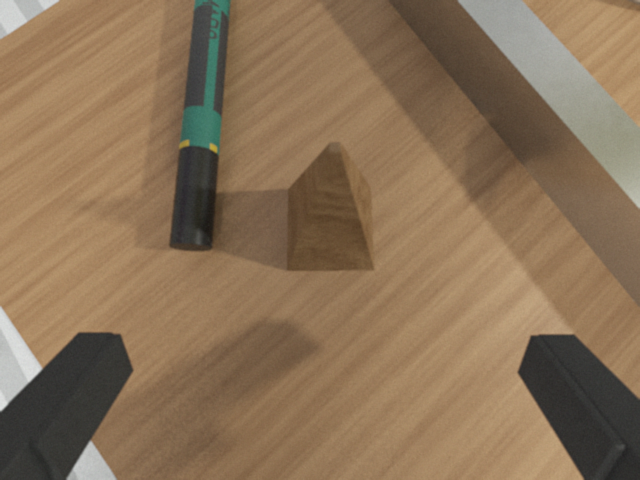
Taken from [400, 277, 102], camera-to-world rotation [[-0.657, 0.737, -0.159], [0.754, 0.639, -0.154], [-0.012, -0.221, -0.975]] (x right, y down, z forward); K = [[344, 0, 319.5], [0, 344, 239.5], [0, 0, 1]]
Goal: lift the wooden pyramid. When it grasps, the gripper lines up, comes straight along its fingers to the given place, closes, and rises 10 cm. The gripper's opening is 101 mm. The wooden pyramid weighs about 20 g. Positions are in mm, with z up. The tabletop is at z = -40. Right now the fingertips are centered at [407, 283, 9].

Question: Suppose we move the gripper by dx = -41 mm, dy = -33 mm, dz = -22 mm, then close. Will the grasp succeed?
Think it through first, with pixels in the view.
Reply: Open fingertips: [187, 191] and [473, 191]
Their height above the table: 27 mm
Way in: clear.
The fingers overlap it by 27 mm from their tips.
Width at the pads: 24 mm
Once gripped, the pads press on it about 15° from head-on.
Weight: about 20 g
Center of mass: [330, 215]
The pads can hold that.
Answer: Yes.

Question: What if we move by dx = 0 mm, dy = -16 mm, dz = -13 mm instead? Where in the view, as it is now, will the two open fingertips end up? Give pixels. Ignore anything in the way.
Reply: [117, 311] and [453, 312]
